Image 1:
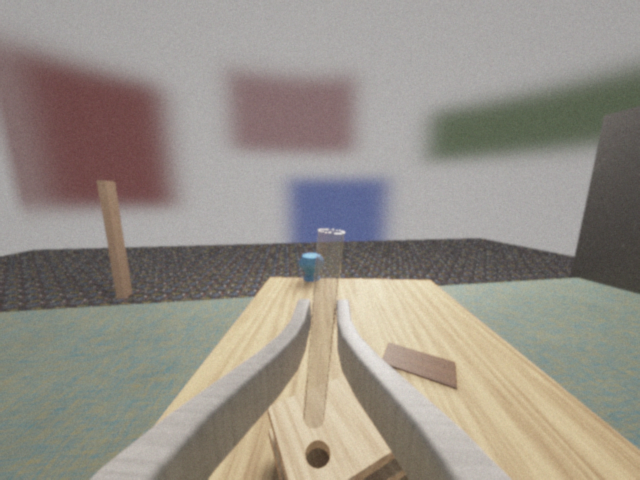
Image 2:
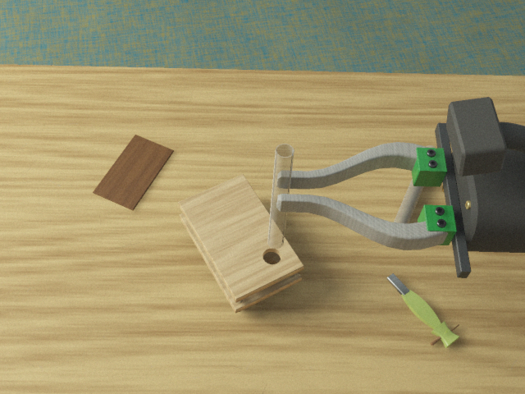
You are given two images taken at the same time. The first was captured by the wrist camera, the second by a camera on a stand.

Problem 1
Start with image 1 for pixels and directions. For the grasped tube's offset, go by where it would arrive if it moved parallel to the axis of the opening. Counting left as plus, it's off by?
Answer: 2.0 mm
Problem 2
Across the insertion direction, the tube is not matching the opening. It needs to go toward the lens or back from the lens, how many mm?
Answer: Back from the lens, 0.9 mm.
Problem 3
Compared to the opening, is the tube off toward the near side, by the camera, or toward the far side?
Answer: Toward the near side, 0.9 mm.
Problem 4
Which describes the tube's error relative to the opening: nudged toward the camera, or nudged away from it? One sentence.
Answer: It's nudged toward the camera.
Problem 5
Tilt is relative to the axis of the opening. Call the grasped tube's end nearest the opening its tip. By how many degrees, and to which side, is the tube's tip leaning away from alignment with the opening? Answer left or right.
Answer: 4.8 degrees, left
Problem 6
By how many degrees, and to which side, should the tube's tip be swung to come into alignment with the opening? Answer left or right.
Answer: 4.8 degrees, right
